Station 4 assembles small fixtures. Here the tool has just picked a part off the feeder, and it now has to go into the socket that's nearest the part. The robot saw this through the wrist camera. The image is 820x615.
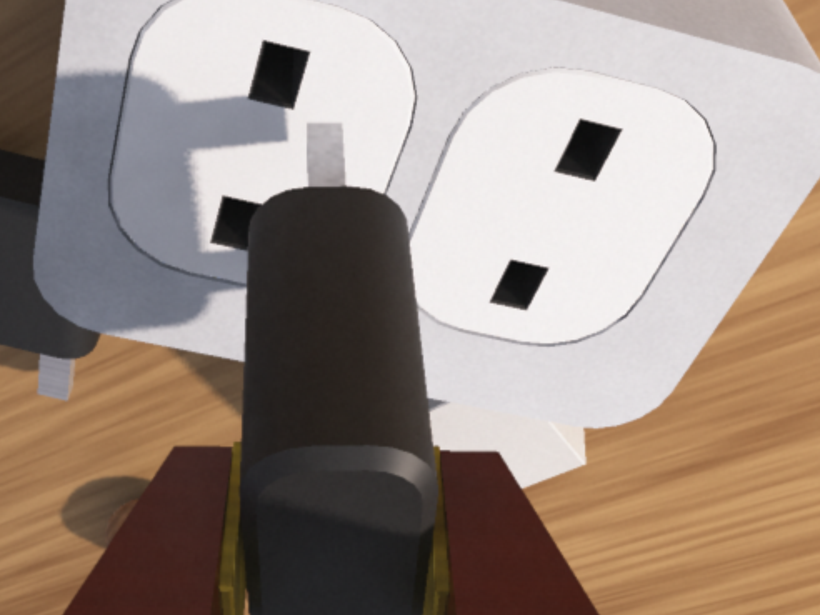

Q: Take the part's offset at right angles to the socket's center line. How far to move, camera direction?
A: 5.1 mm toward the camera.
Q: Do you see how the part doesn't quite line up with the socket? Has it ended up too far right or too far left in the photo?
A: It's ended up too far right.
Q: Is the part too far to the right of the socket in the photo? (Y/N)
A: Y
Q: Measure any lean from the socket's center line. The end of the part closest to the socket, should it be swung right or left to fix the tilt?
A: It should be swung right.
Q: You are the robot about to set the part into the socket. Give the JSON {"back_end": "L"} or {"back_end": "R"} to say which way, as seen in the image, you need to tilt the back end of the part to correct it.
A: {"back_end": "L"}
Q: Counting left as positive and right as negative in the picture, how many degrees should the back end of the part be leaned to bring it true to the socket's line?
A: 2°
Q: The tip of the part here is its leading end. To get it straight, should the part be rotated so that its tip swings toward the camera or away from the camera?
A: Away from the camera
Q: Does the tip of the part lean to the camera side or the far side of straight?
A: It leans to the camera side, by 2°.
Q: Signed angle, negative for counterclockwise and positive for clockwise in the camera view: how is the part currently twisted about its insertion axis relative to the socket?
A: -15°
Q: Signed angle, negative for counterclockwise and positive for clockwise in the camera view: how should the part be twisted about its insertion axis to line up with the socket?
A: 15°
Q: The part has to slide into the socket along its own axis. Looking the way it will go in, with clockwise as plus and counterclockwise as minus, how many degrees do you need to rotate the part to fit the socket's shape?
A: +15°
